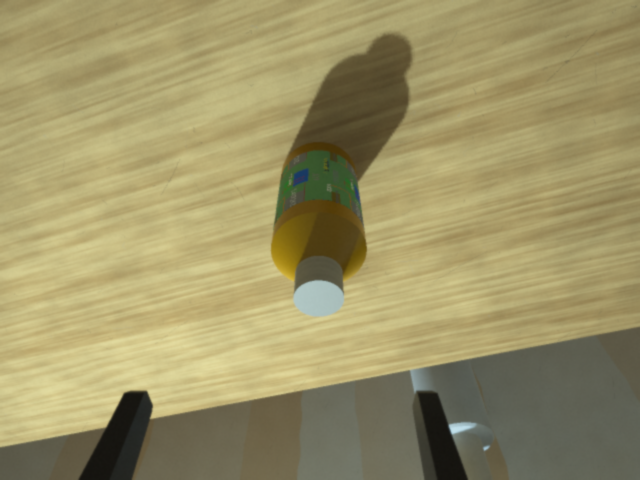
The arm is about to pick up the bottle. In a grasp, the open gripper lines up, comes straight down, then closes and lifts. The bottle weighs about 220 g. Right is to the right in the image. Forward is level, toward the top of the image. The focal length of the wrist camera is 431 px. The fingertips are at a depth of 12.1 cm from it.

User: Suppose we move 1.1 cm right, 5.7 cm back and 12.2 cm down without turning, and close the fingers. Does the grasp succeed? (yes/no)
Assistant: yes

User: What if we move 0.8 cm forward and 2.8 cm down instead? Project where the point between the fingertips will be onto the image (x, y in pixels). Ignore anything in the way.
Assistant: (286, 304)

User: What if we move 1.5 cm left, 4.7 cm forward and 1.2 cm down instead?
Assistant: (209, 238)
